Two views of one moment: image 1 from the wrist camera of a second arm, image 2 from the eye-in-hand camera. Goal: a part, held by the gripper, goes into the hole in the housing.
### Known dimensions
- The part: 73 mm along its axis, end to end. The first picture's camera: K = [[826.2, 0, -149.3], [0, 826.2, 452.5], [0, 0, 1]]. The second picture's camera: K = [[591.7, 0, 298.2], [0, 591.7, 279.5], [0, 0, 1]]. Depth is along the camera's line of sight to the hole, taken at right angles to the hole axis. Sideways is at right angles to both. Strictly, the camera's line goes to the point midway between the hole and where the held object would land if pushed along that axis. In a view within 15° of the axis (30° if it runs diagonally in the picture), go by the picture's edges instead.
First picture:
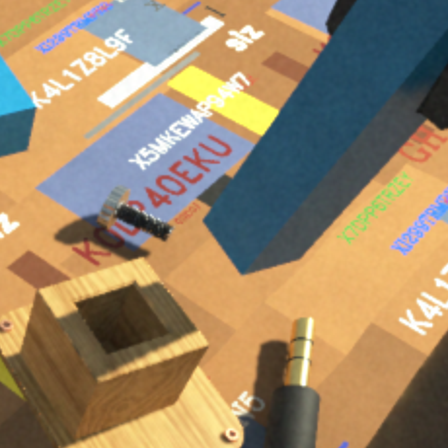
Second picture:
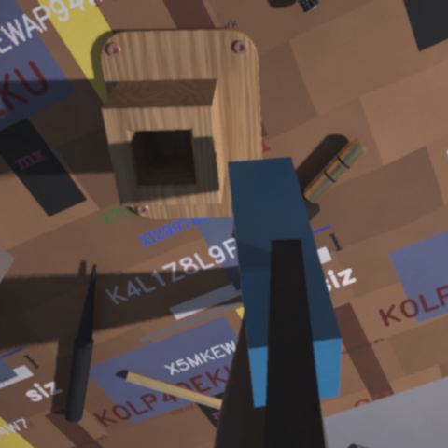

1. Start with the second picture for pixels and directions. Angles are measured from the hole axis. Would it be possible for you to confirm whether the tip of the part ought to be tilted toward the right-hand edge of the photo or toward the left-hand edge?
It ought to be tilted toward the right-hand edge.
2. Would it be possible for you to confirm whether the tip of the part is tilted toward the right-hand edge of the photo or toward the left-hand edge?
It is tilted toward the left-hand edge.
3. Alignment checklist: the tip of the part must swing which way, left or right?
right
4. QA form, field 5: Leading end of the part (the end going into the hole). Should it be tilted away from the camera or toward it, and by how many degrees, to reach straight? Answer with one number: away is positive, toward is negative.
4°
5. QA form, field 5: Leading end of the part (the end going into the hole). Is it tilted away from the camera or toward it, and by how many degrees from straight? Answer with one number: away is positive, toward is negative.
-4°
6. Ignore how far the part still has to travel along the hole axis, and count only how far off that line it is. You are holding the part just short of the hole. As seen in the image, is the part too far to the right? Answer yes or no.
Yes
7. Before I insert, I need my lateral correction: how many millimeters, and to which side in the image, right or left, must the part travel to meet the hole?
31 mm, left
